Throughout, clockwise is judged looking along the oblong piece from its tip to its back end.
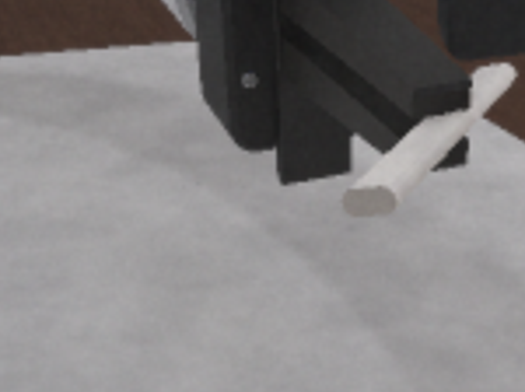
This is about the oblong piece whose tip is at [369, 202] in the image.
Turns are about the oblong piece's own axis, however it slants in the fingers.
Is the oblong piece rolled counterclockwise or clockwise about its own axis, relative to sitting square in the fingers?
Counterclockwise
